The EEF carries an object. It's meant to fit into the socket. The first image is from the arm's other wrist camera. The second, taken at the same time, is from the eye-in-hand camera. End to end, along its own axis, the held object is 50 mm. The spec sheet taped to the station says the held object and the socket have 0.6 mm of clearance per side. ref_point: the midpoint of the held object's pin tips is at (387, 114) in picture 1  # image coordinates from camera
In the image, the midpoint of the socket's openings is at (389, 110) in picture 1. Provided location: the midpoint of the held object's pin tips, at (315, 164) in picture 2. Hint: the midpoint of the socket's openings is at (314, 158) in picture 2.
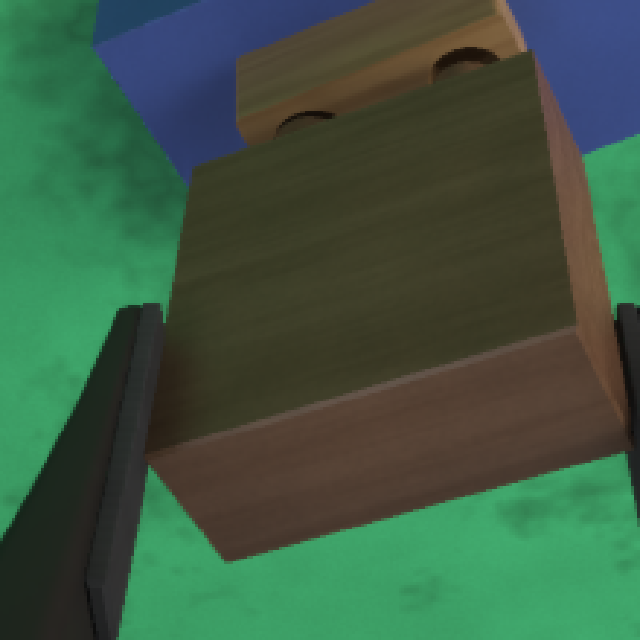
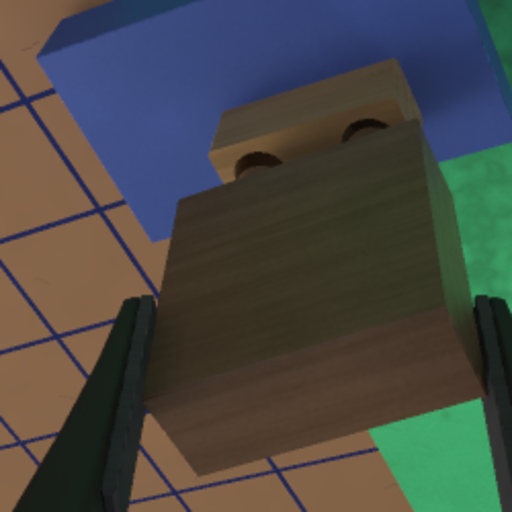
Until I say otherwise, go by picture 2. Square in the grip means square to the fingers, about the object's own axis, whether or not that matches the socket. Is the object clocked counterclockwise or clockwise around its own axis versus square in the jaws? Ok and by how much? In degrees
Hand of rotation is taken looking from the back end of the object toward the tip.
Counterclockwise, 23°
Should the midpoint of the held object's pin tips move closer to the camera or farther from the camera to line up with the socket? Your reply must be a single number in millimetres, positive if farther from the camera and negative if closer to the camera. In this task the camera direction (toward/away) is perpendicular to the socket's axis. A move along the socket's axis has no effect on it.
-0.4
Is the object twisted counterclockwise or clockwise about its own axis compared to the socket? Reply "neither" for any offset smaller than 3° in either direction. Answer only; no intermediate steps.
neither
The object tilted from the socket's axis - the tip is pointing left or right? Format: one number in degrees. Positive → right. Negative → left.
-5
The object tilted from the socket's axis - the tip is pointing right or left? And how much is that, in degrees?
Left, 5°
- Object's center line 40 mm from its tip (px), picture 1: (389, 371)
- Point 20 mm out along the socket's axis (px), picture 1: (406, 223)
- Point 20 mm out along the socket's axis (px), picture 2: (302, 234)
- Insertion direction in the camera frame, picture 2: [0.10, -0.49, 0.86]
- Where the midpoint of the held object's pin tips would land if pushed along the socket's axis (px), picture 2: (316, 160)
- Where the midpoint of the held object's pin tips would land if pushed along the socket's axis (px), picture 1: (386, 108)
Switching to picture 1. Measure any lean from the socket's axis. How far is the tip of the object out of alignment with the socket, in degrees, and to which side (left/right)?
5 degrees, right
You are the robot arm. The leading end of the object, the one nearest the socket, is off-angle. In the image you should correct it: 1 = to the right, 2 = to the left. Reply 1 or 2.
2
